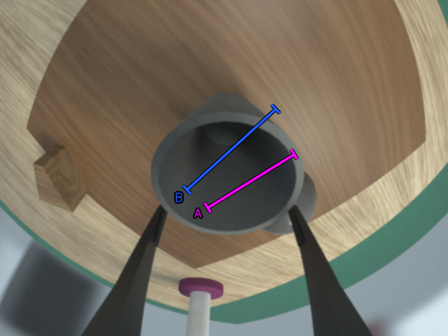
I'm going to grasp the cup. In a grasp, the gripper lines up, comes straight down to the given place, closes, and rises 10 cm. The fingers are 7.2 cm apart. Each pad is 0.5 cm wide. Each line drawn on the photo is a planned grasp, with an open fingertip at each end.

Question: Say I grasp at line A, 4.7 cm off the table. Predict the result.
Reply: A finger catches its edge, and pushes it aside.
